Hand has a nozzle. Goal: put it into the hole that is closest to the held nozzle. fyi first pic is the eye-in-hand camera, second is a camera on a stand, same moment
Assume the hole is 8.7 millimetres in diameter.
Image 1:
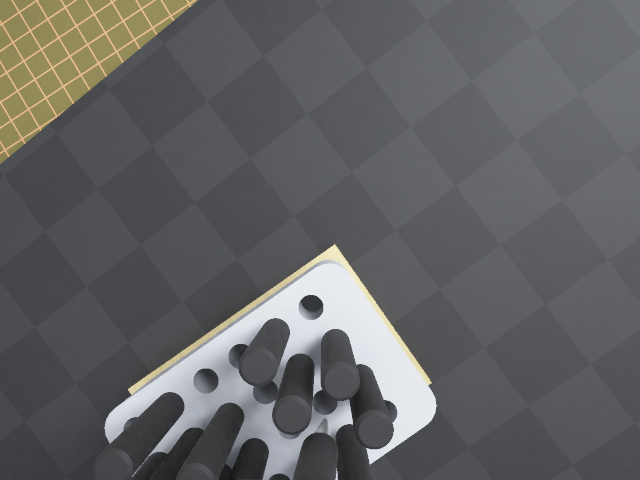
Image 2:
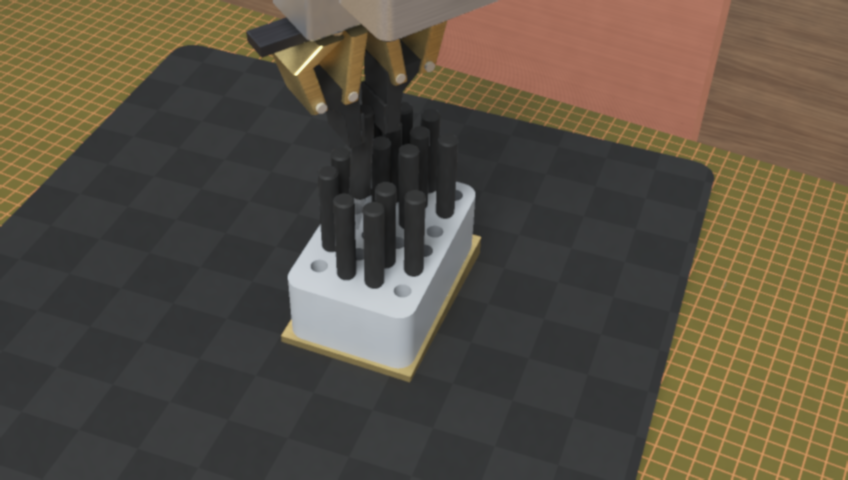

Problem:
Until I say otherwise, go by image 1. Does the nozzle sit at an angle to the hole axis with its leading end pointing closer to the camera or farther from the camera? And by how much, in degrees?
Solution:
0 degrees
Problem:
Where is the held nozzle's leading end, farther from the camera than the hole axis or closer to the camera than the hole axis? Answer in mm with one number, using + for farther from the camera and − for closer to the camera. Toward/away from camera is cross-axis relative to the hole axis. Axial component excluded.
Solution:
0.3
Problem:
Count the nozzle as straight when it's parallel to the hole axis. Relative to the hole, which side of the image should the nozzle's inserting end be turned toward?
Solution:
Left
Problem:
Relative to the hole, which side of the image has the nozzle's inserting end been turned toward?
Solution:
Right
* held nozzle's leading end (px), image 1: (325, 420)
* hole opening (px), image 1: (325, 402)
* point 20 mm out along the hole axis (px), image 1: (325, 422)
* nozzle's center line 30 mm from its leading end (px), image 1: (317, 462)
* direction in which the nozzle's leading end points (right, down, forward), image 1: [0.07, 0.00, 1.00]
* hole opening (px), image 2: (358, 254)
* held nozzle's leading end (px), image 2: (357, 228)
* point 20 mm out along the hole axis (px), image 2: (357, 225)
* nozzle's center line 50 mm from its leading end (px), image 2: (361, 147)
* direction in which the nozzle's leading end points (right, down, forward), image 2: [-0.08, 0.73, 0.68]
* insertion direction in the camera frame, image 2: [-0.02, 0.71, 0.71]
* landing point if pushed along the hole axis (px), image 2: (358, 253)
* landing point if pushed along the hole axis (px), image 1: (324, 402)
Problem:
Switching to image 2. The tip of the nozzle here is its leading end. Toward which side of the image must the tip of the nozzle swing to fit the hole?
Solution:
Right
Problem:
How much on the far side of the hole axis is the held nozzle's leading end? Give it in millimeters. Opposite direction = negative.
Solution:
0.2
